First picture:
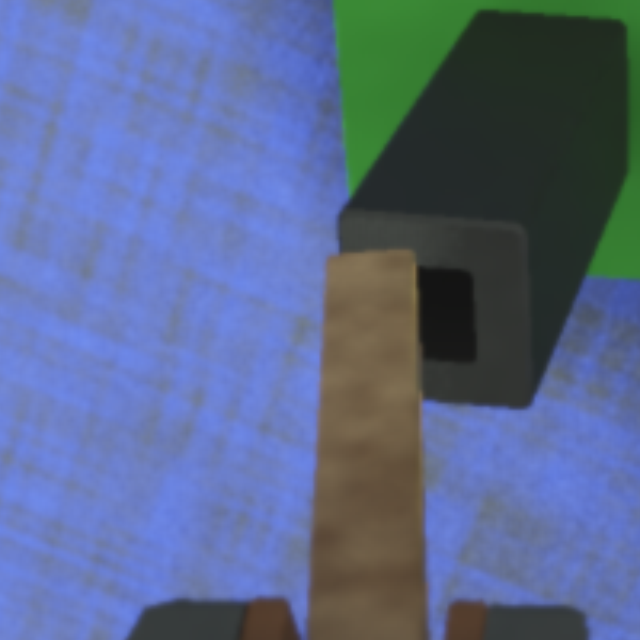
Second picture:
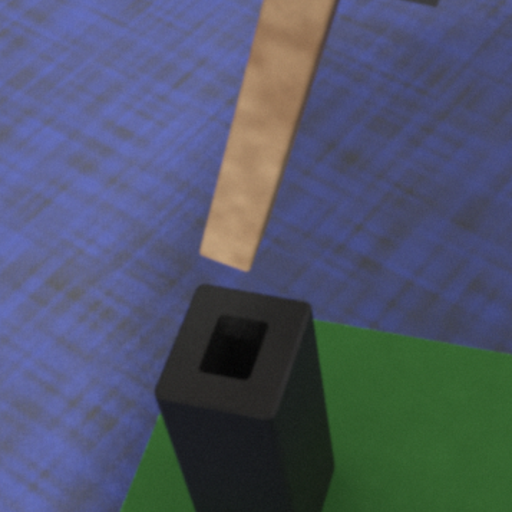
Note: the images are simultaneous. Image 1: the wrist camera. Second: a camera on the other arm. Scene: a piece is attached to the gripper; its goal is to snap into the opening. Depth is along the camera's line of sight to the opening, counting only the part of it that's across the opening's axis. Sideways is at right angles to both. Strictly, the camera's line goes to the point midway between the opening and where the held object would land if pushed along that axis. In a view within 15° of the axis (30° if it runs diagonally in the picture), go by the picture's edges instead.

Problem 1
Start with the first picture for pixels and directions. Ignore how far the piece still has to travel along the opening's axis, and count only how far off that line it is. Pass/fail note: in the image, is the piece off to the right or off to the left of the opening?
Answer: Off to the left

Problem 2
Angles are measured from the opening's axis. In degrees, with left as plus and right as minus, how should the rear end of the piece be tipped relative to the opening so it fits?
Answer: +15°

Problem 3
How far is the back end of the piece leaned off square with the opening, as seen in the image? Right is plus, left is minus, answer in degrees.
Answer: 15°

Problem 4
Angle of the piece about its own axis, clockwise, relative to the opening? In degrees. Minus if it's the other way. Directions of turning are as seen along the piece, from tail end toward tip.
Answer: 0

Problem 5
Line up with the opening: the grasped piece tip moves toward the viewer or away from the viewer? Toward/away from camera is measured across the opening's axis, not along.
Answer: away

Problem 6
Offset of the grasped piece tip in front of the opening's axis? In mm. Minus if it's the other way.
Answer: 5.8

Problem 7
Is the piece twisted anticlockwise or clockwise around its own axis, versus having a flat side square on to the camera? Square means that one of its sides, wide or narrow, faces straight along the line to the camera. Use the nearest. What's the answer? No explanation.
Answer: anticlockwise

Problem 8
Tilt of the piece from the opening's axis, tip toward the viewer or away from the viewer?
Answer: away
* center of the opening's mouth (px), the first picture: x=435, y=314
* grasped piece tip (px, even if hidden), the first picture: x=373, y=299
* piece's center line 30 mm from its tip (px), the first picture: x=371, y=600
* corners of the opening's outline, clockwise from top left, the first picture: x=391, y=263, x=472, y=270, x=477, y=364, x=398, y=357
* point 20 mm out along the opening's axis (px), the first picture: x=341, y=490
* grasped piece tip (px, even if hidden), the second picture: x=234, y=238
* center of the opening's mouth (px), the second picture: x=234, y=346
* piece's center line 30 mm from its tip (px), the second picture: x=292, y=35
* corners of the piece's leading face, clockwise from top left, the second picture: x=223, y=208, x=263, y=223, x=245, y=270, x=203, y=254
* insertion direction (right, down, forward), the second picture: [0.05, 0.61, 0.79]
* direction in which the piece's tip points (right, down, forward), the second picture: [-0.26, 0.55, 0.80]
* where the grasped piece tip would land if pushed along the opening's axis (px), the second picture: x=245, y=293
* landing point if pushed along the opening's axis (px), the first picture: x=417, y=226

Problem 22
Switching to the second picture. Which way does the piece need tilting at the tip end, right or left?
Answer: Right

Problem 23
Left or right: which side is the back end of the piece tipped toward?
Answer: Right
